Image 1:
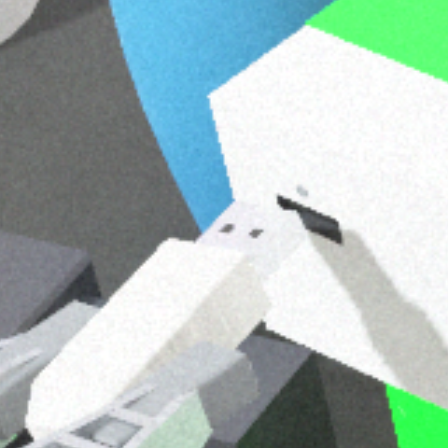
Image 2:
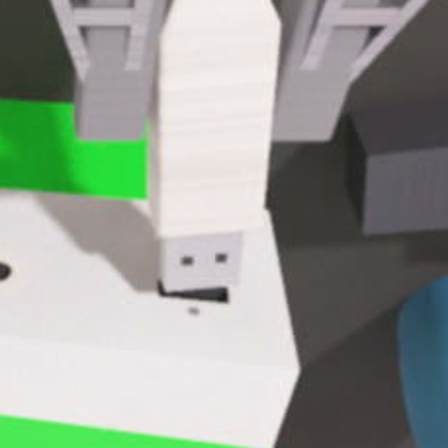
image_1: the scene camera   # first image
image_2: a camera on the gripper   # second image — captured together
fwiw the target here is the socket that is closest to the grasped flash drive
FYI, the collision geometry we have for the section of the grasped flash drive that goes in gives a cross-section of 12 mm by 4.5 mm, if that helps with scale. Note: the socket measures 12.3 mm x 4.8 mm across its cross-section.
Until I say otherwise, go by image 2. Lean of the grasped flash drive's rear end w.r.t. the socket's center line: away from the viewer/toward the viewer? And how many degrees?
5° away
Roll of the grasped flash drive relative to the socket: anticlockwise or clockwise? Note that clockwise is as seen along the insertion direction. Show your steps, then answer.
Across its tip, its midline runs from (162, 284) to (236, 277)
Matched to the socket, that would run from (161, 280) to (237, 281)
So it's rolled about 11° anticlockwise
Final answer: anticlockwise
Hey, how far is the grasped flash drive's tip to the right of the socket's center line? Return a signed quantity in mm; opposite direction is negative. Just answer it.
0.7
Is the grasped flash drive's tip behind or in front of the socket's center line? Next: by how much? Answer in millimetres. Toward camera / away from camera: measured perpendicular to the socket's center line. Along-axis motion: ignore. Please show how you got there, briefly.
Image 2: tip at (199, 281), socket at (193, 291)
Image 1: tip at (271, 217), socket at (309, 219)
Let g be the gap along the axis, d the offset away from image 2's camera, and s the offset to the right in image 2
s ≈ 0.7 mm
In image 2 it looks 1.9 mm out along the axis: 0.75 g + 0.66 d = 1.9
In image 1 it looks -3.4 mm across the axis (down is positive): 0.61 d - 0.79 s = -3.4
Solving: g = 6.6 mm, d = -4.7 mm
Final answer: 4.7 mm in front
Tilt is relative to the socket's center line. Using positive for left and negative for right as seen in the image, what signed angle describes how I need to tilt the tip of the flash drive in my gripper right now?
7°
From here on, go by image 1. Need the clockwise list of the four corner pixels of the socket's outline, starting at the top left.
(274, 192), (338, 220), (344, 246), (281, 218)
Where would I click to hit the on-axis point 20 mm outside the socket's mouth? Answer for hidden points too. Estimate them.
(212, 293)
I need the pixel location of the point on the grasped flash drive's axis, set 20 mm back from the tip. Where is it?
(187, 308)
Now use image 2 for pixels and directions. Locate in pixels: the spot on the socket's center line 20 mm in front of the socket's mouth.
(211, 198)
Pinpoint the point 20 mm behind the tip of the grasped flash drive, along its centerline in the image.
(204, 171)
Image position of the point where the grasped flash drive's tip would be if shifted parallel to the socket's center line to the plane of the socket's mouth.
(193, 310)
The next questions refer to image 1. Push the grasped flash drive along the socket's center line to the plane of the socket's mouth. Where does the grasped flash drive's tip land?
(303, 193)
